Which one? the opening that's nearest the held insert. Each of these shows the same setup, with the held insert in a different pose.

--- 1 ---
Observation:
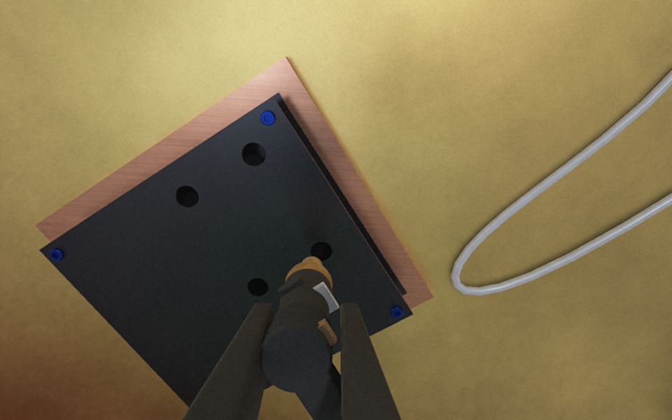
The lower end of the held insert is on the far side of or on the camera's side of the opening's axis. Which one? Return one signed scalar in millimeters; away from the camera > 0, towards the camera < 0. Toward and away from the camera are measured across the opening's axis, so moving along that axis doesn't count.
-1
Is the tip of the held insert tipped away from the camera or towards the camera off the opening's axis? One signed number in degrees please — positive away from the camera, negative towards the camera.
13
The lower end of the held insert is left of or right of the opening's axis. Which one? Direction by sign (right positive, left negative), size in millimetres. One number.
-3
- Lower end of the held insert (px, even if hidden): (311, 266)
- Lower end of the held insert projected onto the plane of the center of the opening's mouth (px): (313, 249)

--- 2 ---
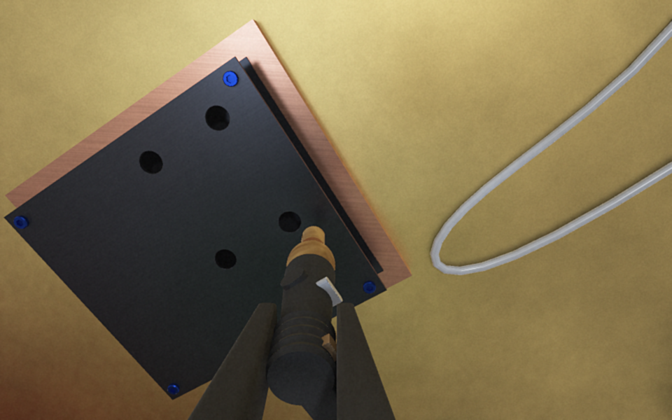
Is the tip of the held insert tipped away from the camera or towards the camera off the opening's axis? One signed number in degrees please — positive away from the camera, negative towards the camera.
1
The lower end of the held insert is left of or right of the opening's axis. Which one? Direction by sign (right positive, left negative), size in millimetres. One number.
10
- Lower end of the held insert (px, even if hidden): (313, 235)
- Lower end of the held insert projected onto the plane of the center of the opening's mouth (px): (315, 223)

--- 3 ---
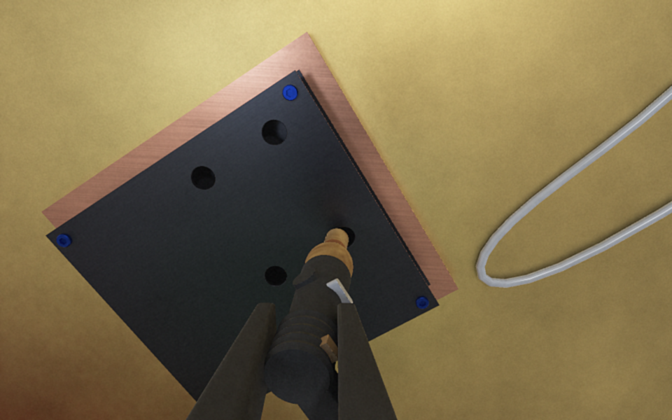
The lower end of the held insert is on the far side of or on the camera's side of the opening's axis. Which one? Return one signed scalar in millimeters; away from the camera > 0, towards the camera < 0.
-3
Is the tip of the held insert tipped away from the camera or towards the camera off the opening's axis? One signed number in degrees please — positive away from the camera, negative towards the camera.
0
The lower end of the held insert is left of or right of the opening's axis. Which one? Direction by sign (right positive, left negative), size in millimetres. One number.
-2
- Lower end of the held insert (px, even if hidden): (337, 238)
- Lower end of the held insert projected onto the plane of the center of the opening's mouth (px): (337, 230)

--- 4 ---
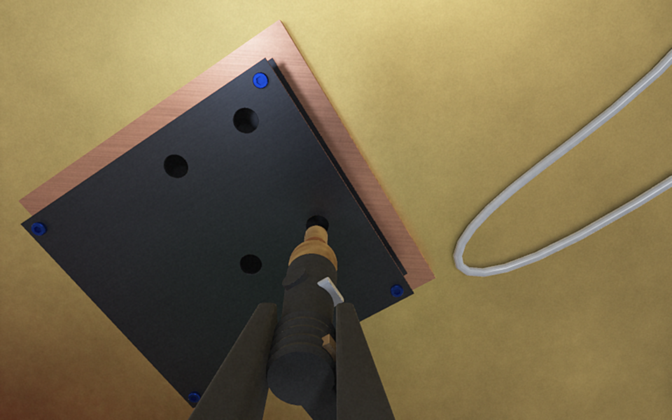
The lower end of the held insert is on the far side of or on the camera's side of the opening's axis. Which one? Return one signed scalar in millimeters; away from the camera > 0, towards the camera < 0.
0
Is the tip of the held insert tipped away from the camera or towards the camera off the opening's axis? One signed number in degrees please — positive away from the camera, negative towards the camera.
0
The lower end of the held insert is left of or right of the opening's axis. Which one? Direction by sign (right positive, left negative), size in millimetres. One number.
0
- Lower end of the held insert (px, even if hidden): (316, 235)
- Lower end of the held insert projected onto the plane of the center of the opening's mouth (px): (317, 226)

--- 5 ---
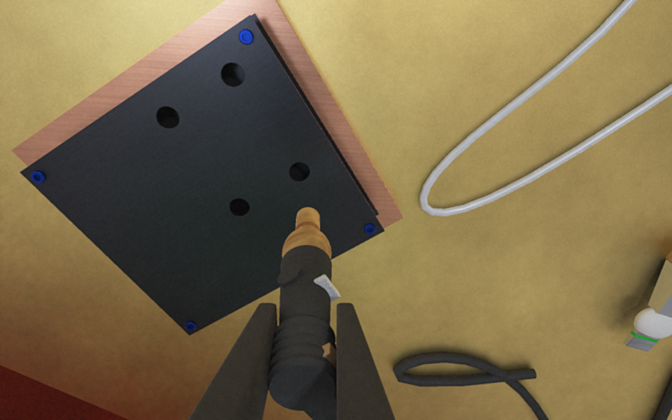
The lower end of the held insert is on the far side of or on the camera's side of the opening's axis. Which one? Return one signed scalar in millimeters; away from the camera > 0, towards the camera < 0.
3
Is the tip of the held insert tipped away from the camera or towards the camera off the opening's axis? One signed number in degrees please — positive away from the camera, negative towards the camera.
-1
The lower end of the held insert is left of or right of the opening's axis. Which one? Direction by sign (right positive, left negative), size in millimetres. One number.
3
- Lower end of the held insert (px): (308, 216)
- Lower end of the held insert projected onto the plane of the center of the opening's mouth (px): (307, 178)

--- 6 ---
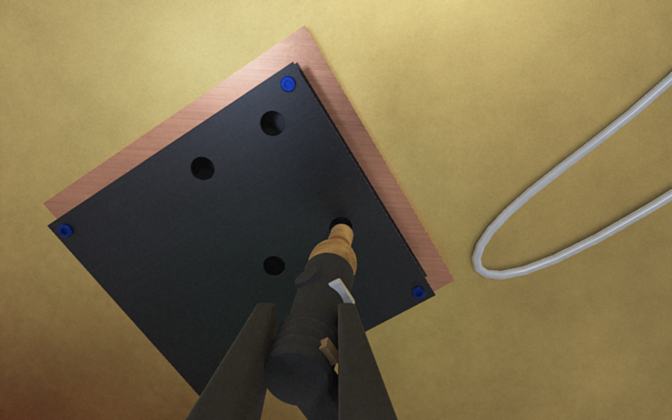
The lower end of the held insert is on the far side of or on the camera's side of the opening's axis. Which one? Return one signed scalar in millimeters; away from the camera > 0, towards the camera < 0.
-2
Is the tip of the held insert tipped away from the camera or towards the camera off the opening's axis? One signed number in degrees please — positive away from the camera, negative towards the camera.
-2
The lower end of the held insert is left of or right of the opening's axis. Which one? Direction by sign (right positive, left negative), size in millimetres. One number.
1
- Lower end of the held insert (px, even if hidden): (342, 233)
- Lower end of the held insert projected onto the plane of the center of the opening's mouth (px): (341, 222)

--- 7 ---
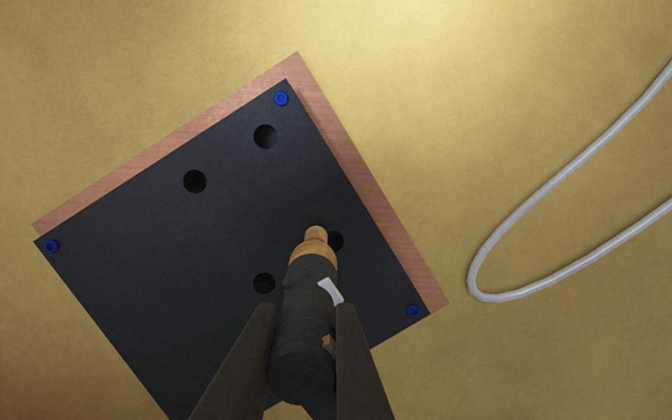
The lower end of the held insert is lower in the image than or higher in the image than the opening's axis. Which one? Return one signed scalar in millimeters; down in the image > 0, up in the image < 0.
-5
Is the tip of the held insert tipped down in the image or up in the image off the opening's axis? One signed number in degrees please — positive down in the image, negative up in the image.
-10
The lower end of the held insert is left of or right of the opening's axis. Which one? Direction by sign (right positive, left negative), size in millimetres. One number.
-6
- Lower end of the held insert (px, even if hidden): (316, 235)
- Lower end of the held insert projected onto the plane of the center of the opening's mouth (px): (316, 230)

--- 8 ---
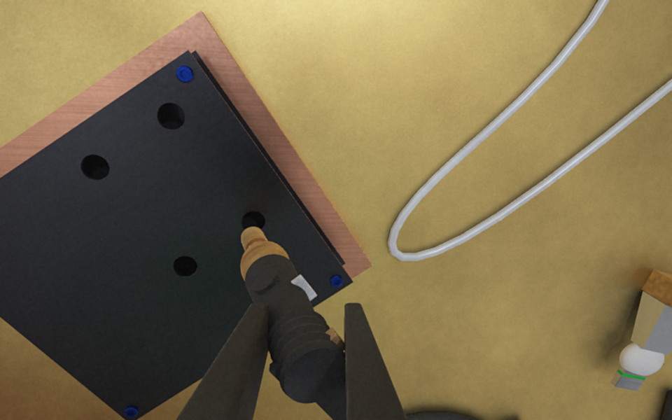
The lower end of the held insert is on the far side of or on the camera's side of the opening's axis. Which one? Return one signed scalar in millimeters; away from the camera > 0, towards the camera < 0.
1
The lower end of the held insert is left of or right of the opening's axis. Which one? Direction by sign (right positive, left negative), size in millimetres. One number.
0
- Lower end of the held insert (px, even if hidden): (251, 236)
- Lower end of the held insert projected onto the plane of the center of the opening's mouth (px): (252, 225)
